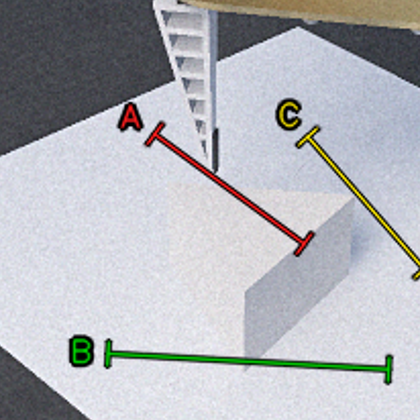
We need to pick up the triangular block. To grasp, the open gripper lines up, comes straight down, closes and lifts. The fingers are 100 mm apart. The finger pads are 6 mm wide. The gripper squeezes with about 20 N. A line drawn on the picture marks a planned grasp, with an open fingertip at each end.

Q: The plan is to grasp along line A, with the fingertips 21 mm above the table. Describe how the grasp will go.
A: A finger hits the triangular block on the way in.
